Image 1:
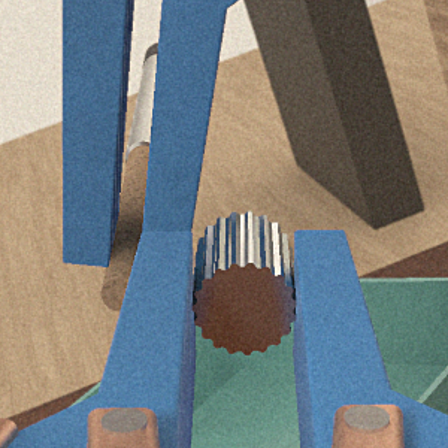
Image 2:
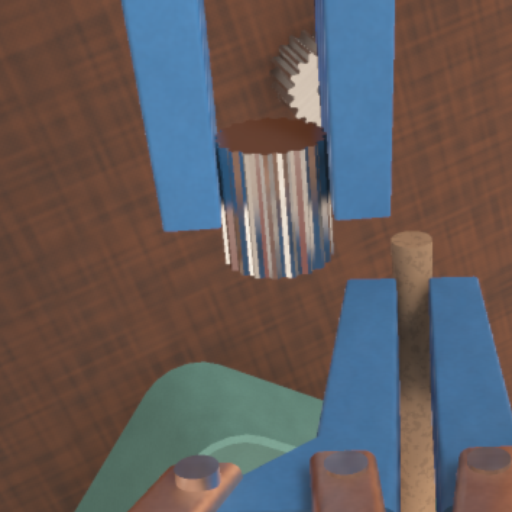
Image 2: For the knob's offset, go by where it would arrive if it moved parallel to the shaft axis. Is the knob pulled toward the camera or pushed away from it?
pulled

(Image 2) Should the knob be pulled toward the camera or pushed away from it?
pushed

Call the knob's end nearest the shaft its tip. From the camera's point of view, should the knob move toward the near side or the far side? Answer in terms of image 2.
Toward the far side.

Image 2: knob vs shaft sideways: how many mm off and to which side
18 mm, left
